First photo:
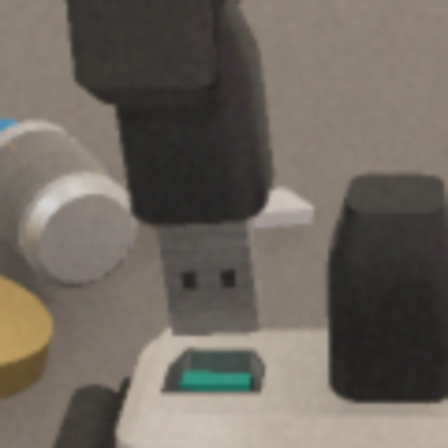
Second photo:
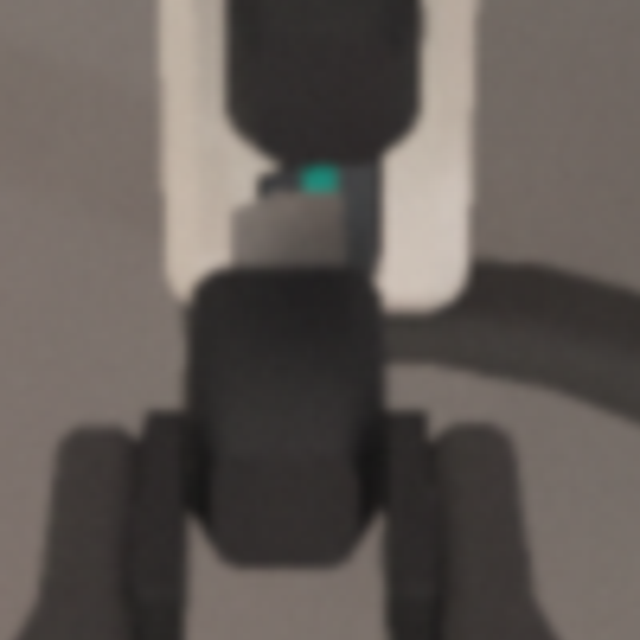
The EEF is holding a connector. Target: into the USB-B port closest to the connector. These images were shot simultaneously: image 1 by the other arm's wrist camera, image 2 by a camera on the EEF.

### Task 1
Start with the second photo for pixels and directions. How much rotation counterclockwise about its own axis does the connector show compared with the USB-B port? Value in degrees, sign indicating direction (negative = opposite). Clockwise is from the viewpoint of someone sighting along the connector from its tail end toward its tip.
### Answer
0

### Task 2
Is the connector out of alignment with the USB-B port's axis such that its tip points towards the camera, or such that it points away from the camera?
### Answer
towards

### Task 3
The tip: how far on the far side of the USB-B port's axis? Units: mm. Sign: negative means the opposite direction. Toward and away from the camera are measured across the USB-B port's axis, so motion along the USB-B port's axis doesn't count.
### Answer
-0.5
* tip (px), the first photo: [221, 317]
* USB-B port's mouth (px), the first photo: [216, 370]
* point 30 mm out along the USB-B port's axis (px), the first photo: [197, 60]
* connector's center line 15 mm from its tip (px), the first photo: [200, 167]
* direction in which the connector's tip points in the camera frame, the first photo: [0.07, 0.87, 0.50]
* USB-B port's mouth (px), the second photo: [320, 219]
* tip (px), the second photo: [287, 243]
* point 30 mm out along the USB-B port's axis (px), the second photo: [326, 447]
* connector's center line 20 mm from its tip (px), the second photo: [285, 413]
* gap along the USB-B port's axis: 4.4 mm
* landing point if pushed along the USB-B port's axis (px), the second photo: [287, 213]
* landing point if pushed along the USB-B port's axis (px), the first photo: [223, 359]

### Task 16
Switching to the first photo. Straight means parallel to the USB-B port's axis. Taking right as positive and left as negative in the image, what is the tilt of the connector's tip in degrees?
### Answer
4°

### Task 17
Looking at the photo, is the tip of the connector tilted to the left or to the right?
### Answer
To the right.
